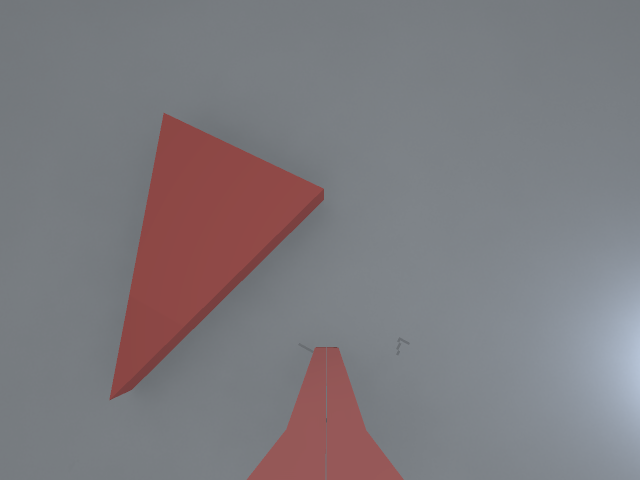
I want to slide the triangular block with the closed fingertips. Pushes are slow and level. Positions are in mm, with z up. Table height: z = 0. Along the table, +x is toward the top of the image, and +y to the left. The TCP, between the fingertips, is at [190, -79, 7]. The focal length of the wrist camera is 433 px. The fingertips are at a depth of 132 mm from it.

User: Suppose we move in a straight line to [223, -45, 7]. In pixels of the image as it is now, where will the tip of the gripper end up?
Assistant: [220, 245]

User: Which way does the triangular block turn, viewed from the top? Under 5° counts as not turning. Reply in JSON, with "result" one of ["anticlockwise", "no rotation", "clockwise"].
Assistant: {"result": "no rotation"}
